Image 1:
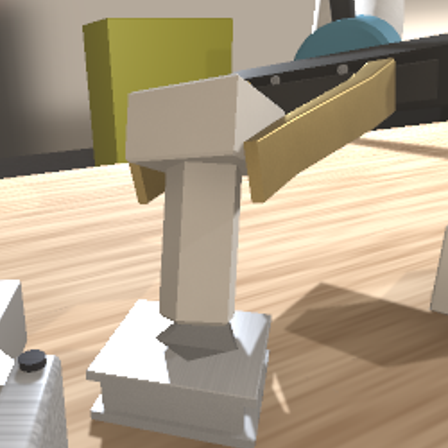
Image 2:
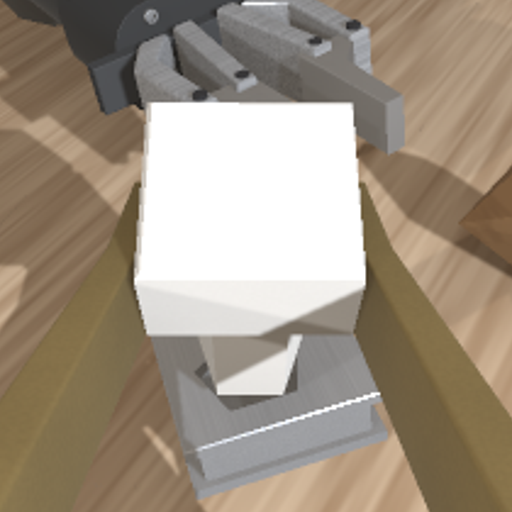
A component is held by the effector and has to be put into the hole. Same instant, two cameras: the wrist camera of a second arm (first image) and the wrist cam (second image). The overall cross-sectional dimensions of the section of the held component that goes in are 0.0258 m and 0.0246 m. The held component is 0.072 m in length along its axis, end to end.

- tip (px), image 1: [197, 320]
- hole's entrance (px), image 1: [198, 336]
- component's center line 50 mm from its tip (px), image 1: [205, 169]
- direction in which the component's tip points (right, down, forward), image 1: [-0.05, 1.00, 0.01]
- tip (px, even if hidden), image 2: [250, 355]
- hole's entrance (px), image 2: [250, 368]
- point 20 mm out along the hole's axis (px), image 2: [239, 310]
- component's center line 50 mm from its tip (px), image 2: [250, 250]
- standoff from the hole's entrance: 5 mm
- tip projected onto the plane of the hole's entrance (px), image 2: [253, 370]
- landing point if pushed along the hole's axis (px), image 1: [197, 334]
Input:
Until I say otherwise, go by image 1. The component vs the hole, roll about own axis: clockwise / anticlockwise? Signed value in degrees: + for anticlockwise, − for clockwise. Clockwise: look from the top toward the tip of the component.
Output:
-17
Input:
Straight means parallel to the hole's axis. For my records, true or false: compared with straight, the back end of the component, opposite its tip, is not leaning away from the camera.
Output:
False
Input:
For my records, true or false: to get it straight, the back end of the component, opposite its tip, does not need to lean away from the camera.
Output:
True
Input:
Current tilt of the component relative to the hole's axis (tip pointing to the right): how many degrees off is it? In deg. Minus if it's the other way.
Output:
-4
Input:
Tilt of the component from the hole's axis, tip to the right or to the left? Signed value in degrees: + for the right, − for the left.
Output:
-4
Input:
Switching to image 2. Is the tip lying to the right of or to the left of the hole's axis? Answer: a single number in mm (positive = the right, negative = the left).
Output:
0
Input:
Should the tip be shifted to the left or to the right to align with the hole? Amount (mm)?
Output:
0 mm
